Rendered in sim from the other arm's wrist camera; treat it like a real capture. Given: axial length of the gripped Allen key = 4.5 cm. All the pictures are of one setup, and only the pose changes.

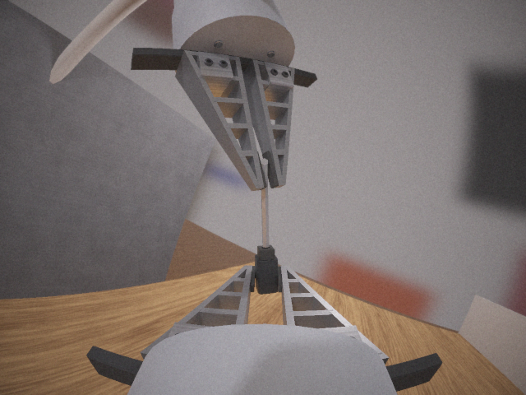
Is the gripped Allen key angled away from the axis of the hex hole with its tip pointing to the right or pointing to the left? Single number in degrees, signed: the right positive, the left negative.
0
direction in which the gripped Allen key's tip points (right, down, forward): [0.02, 1.00, 0.09]

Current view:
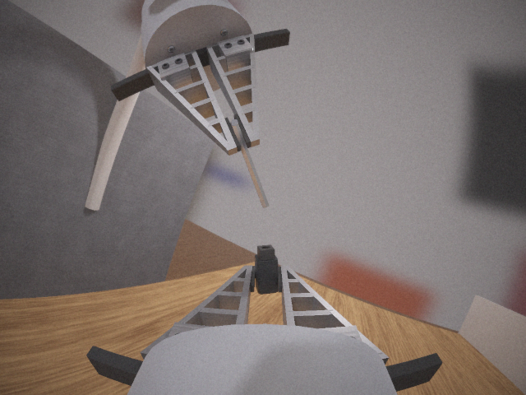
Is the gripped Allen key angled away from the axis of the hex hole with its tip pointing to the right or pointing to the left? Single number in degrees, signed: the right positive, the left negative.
+19
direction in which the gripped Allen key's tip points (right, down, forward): [0.35, 0.93, 0.14]
